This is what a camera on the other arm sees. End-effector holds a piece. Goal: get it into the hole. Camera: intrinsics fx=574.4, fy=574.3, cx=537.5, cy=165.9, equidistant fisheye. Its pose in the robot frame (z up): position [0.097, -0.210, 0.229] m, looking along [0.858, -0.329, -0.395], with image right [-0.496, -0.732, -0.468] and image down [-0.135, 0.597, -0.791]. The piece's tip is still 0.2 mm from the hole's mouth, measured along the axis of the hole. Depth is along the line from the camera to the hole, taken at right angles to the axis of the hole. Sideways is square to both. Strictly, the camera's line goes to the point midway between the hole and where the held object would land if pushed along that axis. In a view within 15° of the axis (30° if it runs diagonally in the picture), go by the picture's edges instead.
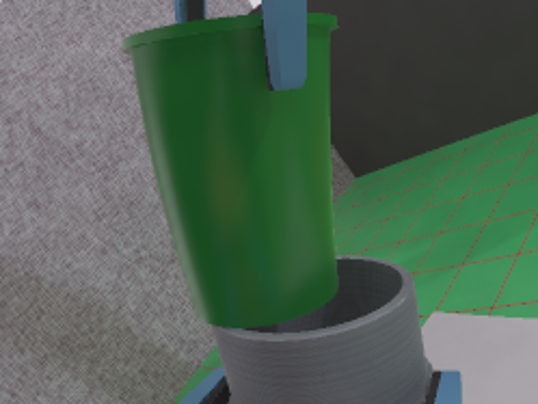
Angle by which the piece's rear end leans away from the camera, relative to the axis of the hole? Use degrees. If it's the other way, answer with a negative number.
0
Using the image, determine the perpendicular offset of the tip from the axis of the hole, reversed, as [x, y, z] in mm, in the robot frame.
[-1.8, -8.2, -4.5]
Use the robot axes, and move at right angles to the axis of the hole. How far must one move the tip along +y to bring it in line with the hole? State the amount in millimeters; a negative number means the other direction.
-8.2
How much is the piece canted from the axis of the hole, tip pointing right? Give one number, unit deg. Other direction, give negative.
0
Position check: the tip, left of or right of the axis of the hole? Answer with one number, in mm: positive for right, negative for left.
-9.4
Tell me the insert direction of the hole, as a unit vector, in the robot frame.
[0.00, 0.48, -0.88]
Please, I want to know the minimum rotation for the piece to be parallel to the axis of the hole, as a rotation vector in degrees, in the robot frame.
[0, 0, 0]
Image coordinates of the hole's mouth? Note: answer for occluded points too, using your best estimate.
(309, 290)
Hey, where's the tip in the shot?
(266, 295)
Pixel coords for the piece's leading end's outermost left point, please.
(195, 307)
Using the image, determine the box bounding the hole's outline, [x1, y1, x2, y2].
[218, 258, 402, 333]
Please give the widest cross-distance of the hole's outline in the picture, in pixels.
187 px
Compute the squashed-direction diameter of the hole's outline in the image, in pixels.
69 px
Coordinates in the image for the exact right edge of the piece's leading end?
(337, 282)
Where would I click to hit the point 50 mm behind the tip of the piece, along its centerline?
(230, 48)
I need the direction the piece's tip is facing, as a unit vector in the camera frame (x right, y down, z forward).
[0.06, 0.98, 0.19]
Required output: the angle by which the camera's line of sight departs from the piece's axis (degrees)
70°
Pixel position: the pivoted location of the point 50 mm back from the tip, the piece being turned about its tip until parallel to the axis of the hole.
(230, 48)
